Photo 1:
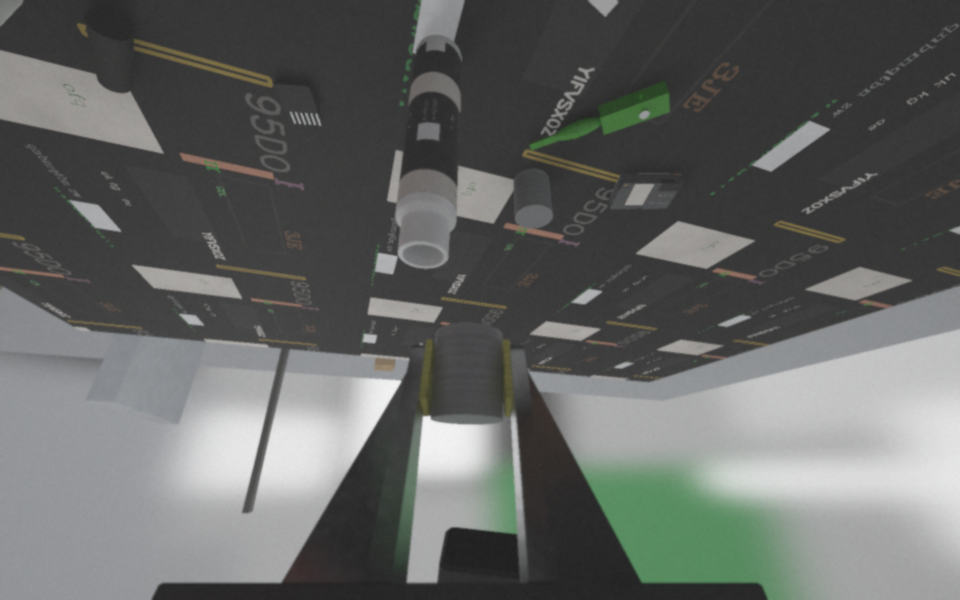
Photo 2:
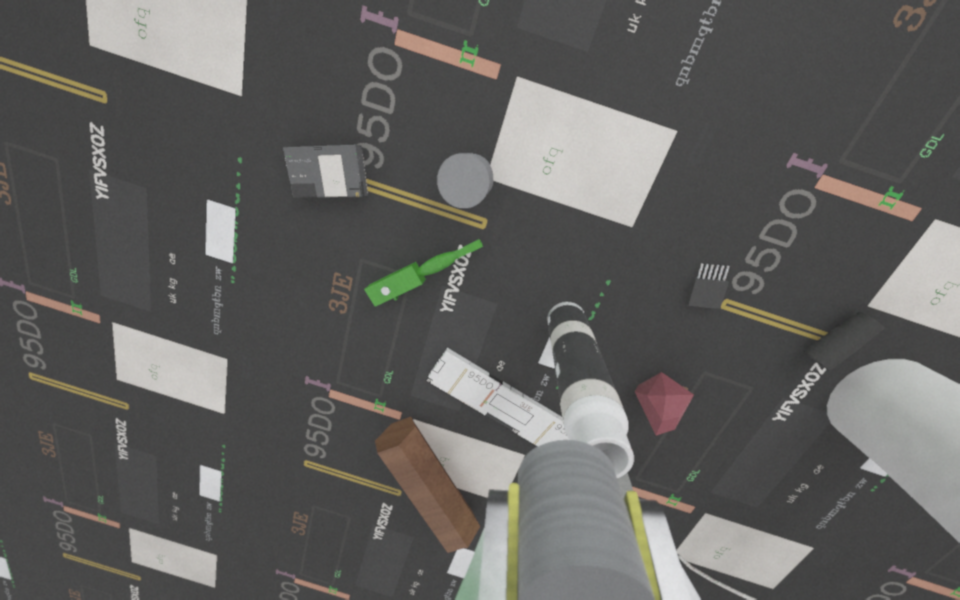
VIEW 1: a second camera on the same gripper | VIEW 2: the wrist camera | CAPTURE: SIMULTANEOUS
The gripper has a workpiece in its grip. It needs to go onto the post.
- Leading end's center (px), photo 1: (469, 334)
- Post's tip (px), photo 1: (423, 256)
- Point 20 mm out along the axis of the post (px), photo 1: (418, 311)
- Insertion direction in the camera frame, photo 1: [0.00, -0.90, 0.43]
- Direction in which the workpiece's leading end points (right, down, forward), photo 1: [0.01, -0.90, 0.43]
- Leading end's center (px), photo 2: (565, 476)
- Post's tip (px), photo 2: (605, 460)
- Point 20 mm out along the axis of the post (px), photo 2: (621, 519)
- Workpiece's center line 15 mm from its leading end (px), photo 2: (574, 536)
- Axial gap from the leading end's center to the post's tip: 21.9 mm
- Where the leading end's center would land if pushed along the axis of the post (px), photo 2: (557, 417)
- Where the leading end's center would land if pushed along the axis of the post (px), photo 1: (469, 278)
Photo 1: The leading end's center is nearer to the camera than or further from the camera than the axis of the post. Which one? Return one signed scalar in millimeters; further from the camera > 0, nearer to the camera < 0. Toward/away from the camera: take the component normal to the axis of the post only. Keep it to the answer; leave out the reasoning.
13.5
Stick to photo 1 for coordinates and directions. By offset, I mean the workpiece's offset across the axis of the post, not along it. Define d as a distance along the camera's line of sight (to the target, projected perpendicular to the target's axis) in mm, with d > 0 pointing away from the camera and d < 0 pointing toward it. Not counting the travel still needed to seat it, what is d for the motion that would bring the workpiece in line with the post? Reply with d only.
-13.5
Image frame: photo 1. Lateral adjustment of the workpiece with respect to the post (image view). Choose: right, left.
Left
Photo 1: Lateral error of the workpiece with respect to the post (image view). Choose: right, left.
Right
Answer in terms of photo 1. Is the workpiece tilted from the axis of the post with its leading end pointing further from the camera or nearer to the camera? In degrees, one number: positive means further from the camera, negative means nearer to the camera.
0
